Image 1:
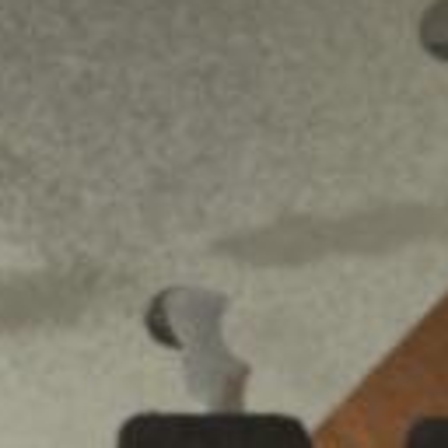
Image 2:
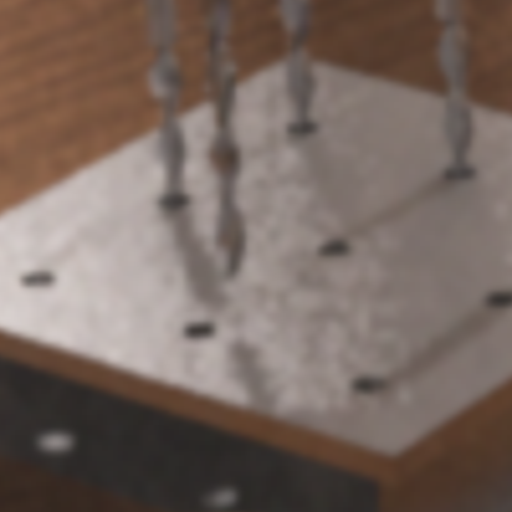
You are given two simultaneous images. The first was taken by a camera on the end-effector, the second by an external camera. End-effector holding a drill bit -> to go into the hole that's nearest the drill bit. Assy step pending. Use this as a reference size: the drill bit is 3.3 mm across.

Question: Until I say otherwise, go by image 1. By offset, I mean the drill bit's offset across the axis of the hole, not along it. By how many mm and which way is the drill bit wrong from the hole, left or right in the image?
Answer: 1.1 mm right

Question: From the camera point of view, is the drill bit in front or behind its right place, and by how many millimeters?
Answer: In front, 3.4 mm
